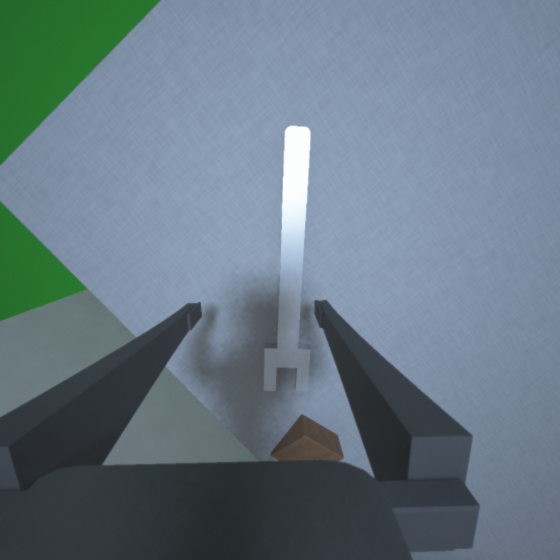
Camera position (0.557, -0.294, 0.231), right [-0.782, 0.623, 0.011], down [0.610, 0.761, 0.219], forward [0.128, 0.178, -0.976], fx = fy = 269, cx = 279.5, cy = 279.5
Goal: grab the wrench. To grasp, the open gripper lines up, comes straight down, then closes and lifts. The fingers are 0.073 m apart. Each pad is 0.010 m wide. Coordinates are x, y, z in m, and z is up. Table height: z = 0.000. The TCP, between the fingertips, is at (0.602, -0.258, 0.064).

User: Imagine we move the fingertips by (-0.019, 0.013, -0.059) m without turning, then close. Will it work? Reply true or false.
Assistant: true
